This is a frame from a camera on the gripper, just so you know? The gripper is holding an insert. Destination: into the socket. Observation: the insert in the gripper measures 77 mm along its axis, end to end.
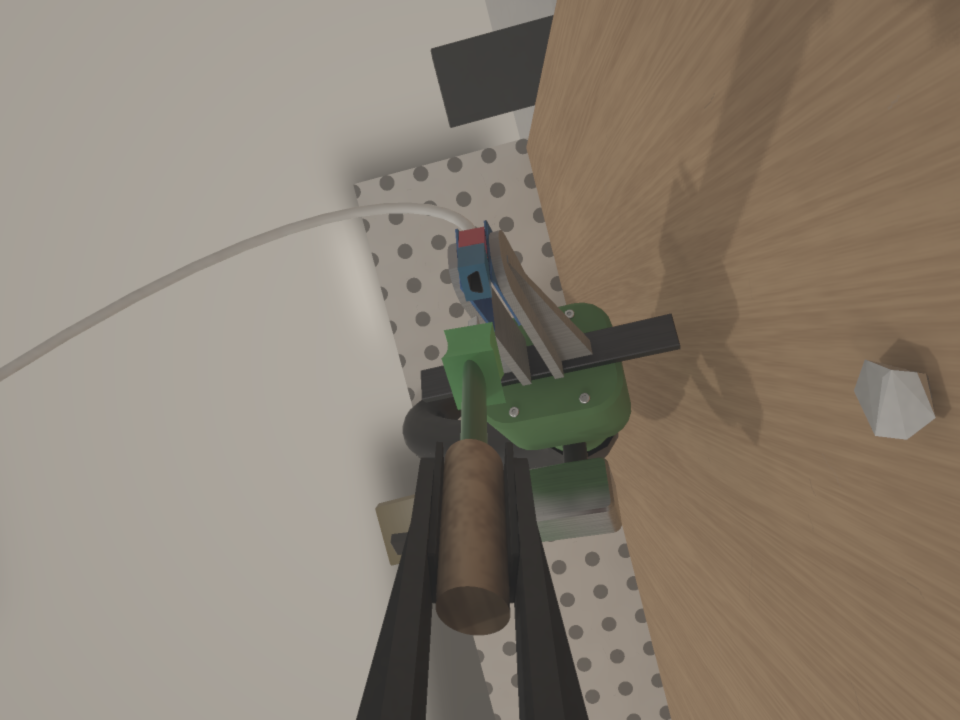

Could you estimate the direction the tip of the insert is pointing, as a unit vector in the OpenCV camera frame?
[0.00, -0.64, 0.77]
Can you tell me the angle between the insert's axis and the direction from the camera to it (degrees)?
36.3
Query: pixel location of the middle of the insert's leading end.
(475, 326)
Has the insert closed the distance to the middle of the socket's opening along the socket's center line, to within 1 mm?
no
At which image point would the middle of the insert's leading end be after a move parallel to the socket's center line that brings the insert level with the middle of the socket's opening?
(475, 282)
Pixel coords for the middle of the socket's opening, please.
(475, 282)
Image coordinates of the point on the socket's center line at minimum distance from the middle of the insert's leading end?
(474, 326)
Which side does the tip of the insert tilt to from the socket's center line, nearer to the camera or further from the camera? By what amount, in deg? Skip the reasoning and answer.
0.4 degrees further
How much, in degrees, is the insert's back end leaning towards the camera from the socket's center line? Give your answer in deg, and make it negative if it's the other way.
+0.4
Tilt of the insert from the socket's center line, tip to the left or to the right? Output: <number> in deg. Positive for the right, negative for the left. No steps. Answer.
0.0
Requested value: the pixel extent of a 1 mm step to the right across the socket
3.3
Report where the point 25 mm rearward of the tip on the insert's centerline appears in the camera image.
(474, 389)
